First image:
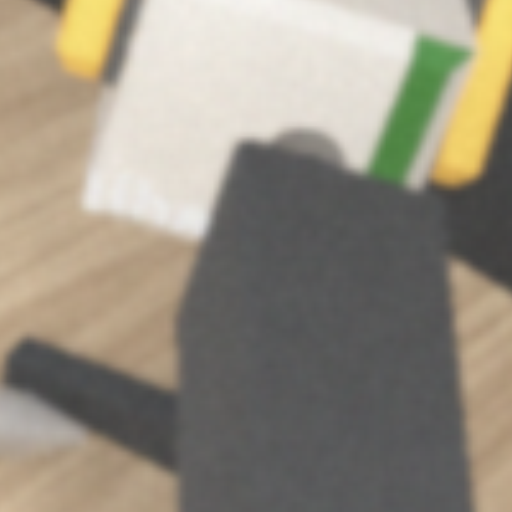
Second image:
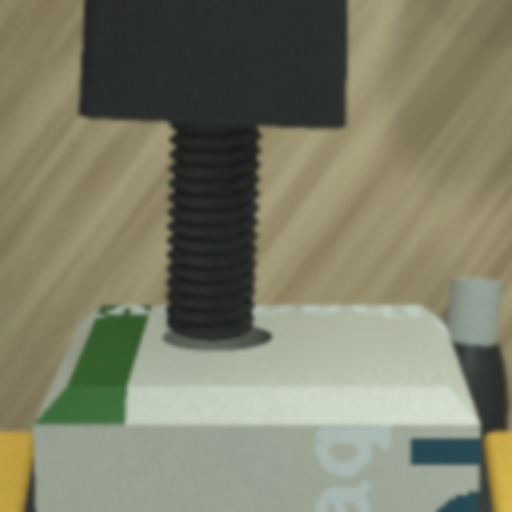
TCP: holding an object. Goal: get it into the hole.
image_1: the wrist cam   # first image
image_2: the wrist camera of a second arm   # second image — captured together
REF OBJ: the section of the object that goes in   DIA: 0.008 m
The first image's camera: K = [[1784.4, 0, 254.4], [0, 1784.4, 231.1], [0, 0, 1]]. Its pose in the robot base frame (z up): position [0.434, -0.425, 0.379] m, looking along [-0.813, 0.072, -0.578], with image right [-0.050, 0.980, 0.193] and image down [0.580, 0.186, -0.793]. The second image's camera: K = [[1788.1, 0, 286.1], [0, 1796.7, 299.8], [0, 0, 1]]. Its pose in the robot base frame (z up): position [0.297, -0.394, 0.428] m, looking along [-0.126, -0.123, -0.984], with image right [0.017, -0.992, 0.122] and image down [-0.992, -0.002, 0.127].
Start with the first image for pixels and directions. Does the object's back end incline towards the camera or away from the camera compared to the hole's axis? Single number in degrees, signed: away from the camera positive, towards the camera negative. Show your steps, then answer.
If it were straight, the object would be seen about 28° from end-on
It's seen about 21° from end-on
Its back end leans 28 - 21 = 7° towards the camera, so its tip points away from the camera
Answer: -7
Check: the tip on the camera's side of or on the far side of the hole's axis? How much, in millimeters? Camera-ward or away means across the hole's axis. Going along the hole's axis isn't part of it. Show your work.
The first image: tip at [303, 185], hole at [302, 167]
The second image: tip at [209, 325], hole at [217, 336]
Let g be the gap along the axis, d the offset away from the first image's camera, and s the offset to the right in the first image
s ≈ 0.1 mm
In the first image it looks 1.9 mm out along the axis: 0.47 g + 0.88 d = 1.9
In the second image it looks 1.0 mm out along the axis: 0.97 g + 0.24 d - 0.08 s = 1.0
Solving: g = 0.6 mm, d = 1.8 mm
Answer: far side, 1.8 mm
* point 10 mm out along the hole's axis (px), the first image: [304, 213]
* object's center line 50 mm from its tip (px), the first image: [315, 406]
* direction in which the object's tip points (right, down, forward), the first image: [0.01, -0.39, 0.92]
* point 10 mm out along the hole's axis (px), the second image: [216, 223]
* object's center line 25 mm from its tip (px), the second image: [218, 42]
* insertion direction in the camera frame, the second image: [0.00, 0.97, 0.23]
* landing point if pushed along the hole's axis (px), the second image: [209, 331]
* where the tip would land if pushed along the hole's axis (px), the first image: [303, 182]
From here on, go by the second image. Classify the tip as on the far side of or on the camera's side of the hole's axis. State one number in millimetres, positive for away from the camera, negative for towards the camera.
1.7
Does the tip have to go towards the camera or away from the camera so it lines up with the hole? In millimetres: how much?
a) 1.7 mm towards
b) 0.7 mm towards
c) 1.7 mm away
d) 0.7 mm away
a
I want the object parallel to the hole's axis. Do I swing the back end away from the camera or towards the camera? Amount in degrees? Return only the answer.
away, 7 degrees
